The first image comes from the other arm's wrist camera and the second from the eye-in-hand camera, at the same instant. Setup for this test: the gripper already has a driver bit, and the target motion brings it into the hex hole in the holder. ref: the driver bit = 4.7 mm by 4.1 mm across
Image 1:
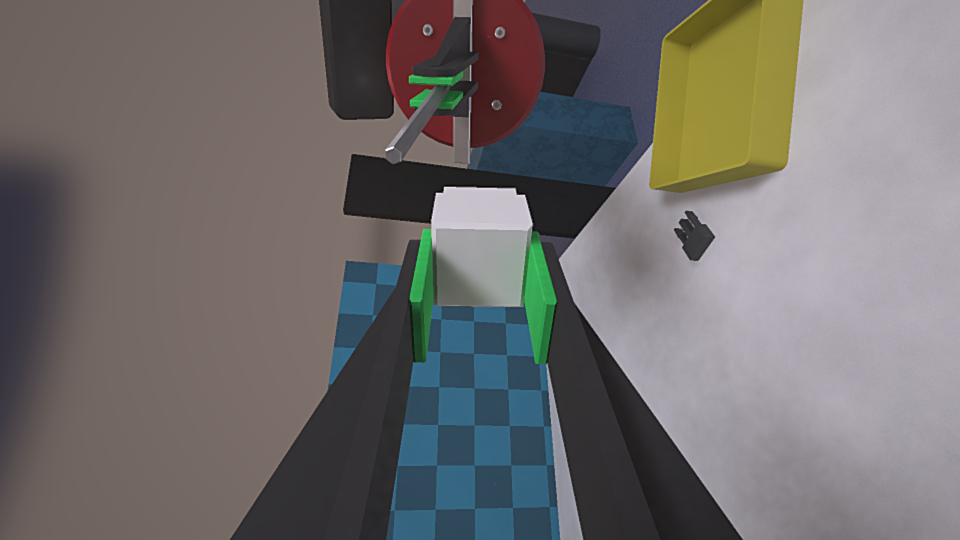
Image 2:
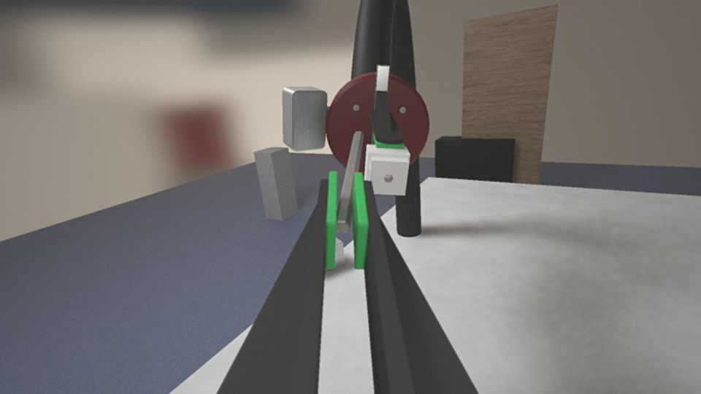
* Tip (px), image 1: (393, 156)
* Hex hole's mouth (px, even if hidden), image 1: (478, 221)
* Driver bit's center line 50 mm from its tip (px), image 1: (433, 99)
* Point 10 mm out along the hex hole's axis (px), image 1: (478, 205)
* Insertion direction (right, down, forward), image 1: [0.02, 0.54, -0.84]
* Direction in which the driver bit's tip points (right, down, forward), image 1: [-0.12, 0.59, -0.80]
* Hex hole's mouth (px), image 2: (388, 178)
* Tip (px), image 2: (358, 135)
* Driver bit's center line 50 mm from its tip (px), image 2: (348, 190)
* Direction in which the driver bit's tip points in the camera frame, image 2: [0.09, -0.54, 0.84]
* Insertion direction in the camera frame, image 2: [0.01, -0.42, 0.91]
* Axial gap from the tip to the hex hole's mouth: 2.0 mm
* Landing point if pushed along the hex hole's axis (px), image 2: (358, 134)
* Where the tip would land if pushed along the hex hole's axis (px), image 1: (391, 158)
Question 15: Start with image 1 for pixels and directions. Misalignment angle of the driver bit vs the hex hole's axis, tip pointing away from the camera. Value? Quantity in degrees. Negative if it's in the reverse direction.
6
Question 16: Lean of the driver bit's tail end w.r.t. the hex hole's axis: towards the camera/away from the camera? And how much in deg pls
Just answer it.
Towards, 6 deg
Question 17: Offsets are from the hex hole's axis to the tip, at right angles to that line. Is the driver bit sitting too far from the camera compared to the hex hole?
No
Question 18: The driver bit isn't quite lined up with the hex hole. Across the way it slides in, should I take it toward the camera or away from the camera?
away
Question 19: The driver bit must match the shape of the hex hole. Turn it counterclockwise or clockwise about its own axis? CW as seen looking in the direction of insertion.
Clockwise
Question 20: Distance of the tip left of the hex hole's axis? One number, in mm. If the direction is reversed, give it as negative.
24.3
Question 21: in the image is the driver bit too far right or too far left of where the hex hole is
too far left
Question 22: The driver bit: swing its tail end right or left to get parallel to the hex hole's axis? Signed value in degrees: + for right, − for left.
-7
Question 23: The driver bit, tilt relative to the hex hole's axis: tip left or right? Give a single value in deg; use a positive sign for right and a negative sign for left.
-7
